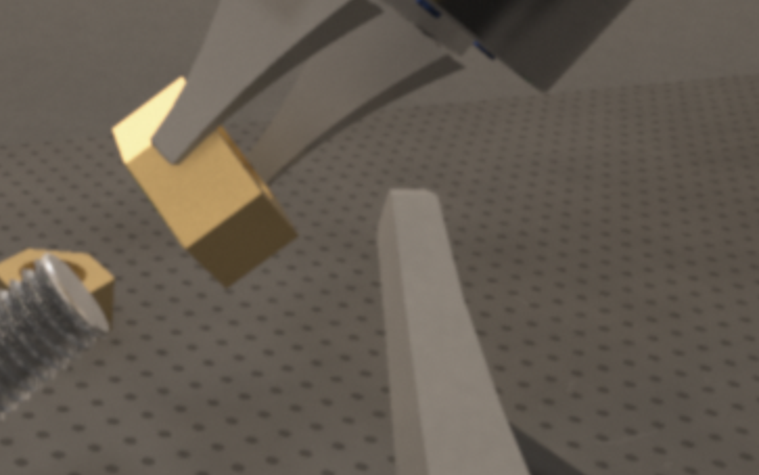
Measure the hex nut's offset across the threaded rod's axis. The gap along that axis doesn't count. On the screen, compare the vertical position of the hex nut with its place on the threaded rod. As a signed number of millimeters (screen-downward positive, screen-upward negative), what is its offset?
-1.9 mm

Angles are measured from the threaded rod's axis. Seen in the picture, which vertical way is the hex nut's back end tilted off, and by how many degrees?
Down, 2°

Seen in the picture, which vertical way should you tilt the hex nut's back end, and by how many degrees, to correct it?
Up, 2°
